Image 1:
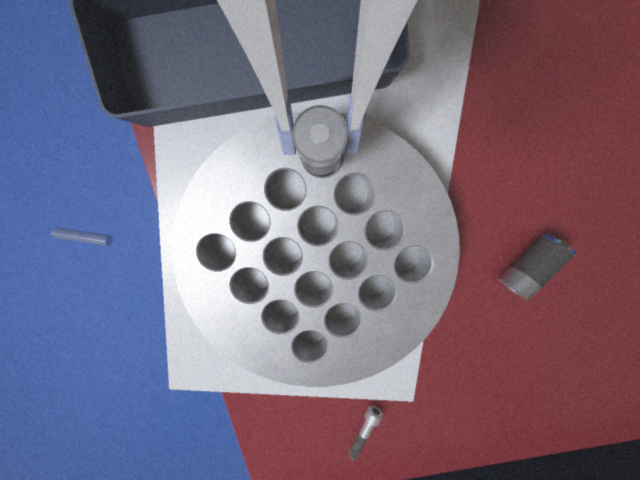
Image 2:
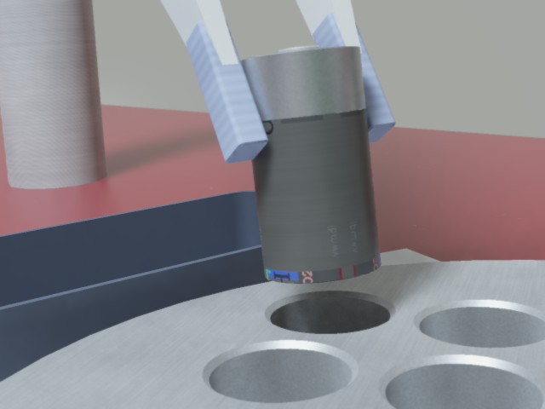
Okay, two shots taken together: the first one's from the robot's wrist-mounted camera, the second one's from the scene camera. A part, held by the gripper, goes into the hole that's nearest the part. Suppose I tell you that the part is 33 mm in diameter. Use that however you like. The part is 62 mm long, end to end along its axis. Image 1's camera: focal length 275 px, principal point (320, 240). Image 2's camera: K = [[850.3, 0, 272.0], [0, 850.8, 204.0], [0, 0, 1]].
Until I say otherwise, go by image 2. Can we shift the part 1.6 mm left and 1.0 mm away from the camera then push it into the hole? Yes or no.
No. That move goes the wrong way. Tilt the part's rear end 3.9° right and 4.7° towards the camera, pivoting on its tip. Move the part 1.6 mm right and 1.0 mm away from the camera. Then guide it straight in.
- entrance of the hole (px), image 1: (322, 155)
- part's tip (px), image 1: (320, 154)
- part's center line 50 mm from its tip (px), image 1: (320, 138)
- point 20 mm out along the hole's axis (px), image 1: (323, 153)
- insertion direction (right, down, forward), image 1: [-0.01, -0.22, 0.98]
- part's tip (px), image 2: (322, 270)
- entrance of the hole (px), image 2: (329, 310)
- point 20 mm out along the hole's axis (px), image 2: (327, 243)
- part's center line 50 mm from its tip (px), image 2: (304, 93)
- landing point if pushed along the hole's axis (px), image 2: (324, 312)
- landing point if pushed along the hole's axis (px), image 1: (320, 155)
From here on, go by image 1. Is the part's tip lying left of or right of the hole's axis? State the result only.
left
